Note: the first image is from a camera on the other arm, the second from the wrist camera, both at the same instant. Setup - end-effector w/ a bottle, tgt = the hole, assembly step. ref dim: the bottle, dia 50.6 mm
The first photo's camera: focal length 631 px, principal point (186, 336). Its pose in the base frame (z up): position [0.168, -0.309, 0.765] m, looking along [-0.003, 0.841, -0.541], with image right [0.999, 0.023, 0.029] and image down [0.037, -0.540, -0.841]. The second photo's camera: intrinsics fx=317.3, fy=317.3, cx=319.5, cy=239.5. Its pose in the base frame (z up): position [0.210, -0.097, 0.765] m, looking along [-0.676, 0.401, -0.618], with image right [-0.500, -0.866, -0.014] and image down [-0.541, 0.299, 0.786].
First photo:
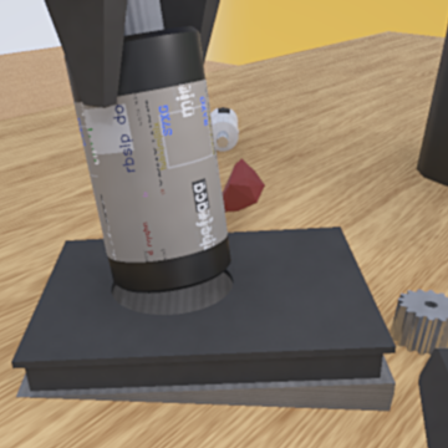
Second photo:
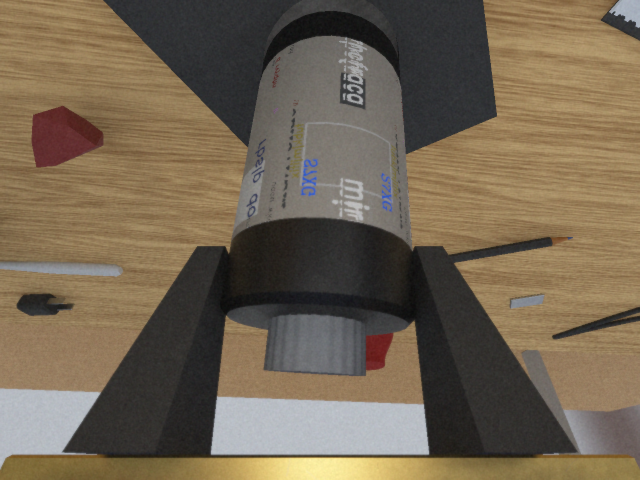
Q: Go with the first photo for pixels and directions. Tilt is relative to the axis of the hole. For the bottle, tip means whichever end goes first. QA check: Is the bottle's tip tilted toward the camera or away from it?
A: The tip is tilted 10° toward the camera.
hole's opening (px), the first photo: (172, 283)
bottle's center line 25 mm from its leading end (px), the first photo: (162, 215)
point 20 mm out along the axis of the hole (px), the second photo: (333, 103)
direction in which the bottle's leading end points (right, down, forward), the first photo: [0.16, 0.91, 0.39]
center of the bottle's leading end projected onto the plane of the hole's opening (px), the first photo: (173, 283)
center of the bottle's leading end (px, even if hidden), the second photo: (330, 78)
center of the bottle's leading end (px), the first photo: (172, 273)
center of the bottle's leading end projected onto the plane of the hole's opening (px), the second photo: (330, 71)
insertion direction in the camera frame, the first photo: [0.06, 0.84, 0.54]
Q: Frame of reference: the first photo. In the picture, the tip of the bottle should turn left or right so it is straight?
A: left
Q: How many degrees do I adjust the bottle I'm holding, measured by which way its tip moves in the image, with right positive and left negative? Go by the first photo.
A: -5°
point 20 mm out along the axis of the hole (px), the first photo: (168, 240)
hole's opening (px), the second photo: (331, 72)
